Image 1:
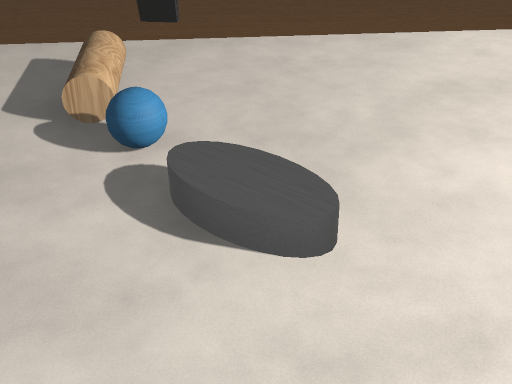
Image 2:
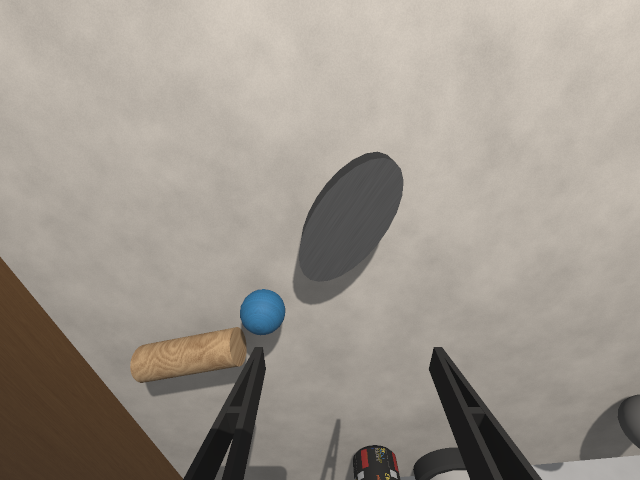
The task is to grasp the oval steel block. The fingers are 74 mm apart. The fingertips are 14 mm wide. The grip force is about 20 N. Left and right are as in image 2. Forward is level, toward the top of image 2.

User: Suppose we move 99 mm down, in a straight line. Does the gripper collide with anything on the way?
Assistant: No

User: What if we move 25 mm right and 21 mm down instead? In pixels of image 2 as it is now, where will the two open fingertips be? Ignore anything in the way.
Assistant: (320, 325) and (466, 325)
